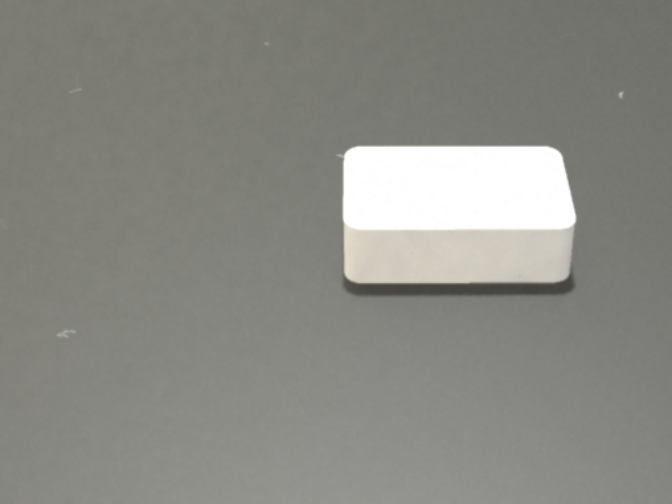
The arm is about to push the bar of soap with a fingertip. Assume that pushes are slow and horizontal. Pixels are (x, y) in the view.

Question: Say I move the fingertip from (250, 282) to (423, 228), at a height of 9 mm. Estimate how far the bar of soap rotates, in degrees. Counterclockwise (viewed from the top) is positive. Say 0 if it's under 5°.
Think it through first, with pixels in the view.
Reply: In the view, it goes mostly right.
The center of mass is at (455, 212). Projected to the push's height, it's at (455, 219).
The push's line passes through the center of mass.
Pushing right, through the center of mass, slides it with almost no turn.
Answer: 0
